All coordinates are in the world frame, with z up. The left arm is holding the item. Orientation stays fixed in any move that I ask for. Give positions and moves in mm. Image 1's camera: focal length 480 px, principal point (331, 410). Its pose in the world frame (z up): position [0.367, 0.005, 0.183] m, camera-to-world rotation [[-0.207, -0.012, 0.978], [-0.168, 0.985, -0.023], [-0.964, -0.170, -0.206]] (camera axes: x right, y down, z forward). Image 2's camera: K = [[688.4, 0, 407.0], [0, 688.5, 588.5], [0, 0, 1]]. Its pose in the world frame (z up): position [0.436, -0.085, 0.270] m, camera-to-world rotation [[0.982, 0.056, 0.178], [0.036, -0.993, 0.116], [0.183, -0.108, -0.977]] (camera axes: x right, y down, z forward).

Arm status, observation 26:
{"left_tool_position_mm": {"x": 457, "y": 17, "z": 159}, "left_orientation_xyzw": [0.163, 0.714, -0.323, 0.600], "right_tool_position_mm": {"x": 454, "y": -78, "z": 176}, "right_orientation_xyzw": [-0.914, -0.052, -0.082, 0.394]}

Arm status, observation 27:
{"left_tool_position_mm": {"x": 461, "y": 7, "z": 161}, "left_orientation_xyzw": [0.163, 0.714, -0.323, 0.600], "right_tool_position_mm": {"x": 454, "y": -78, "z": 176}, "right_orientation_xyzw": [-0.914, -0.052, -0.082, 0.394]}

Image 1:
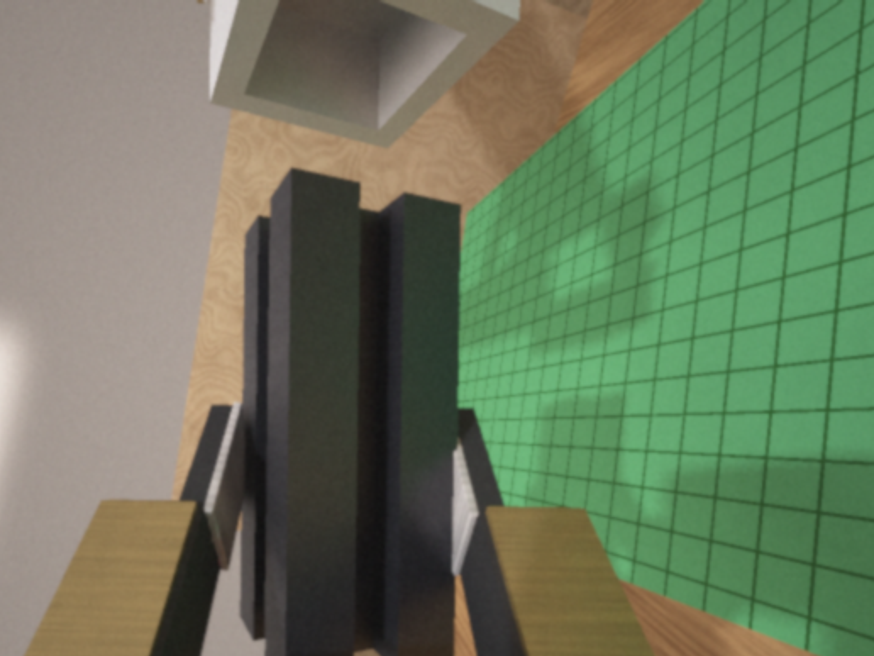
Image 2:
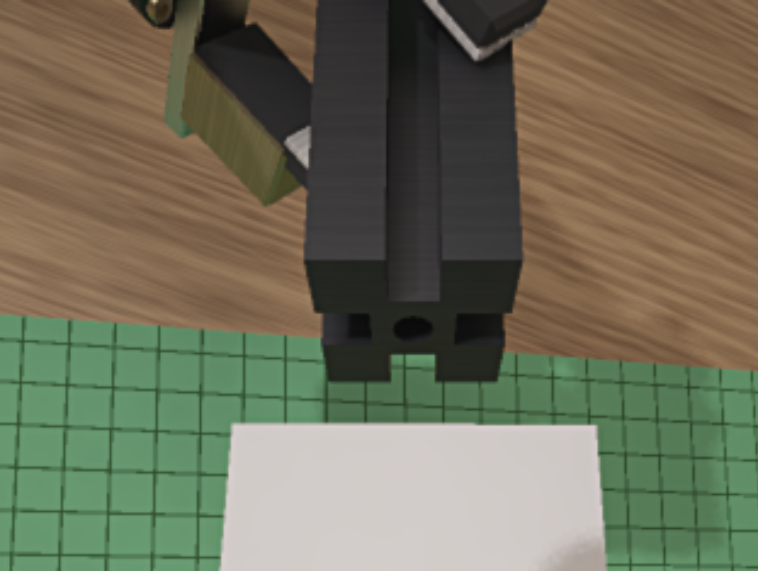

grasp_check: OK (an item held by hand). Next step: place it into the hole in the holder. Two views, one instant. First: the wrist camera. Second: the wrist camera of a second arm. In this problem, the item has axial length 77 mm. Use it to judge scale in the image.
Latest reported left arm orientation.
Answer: [0.163, 0.714, -0.323, 0.600]
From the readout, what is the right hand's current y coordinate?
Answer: -78 mm
